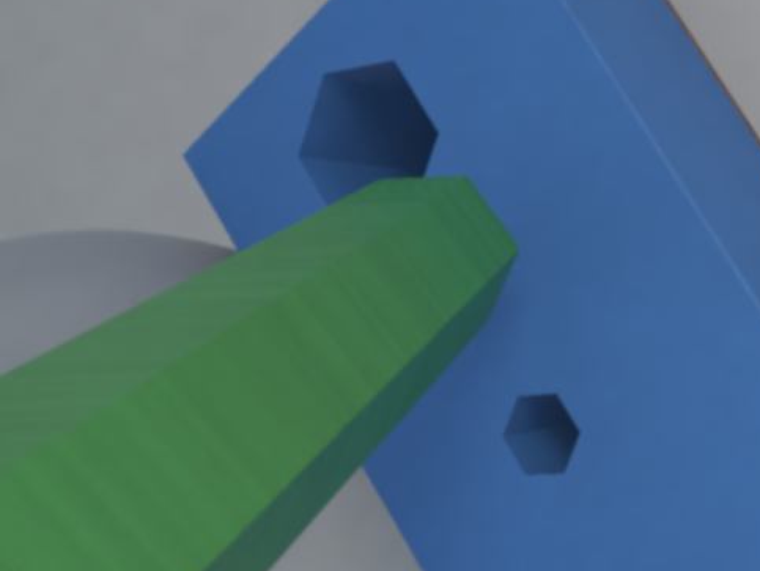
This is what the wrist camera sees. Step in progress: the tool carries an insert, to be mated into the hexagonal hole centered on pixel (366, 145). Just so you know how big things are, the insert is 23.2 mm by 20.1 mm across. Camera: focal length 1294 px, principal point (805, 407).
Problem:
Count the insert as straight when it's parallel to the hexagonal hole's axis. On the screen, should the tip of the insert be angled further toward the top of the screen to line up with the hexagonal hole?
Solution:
No
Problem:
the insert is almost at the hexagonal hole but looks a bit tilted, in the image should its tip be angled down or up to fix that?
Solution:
its tip should be angled down.
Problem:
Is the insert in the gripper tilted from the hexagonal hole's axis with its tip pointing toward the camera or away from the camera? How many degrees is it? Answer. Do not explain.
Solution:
away, 24 degrees
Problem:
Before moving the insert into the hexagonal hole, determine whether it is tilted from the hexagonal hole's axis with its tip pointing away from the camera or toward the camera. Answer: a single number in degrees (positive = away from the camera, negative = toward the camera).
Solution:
+24
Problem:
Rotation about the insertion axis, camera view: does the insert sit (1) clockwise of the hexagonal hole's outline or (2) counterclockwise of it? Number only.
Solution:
1
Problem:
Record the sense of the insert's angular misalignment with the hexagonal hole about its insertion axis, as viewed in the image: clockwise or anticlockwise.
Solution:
clockwise
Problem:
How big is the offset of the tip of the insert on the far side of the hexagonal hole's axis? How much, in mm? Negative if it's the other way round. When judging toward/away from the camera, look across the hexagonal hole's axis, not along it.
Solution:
-25
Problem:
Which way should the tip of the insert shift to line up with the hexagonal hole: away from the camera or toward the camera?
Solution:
away
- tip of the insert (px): (434, 252)
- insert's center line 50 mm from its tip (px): (295, 361)
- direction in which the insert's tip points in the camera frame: [0.00, -0.33, 0.94]
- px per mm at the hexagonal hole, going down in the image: 6.8
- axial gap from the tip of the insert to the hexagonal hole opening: 14 mm
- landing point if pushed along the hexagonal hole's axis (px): (498, 254)
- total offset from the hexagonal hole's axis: 29 mm
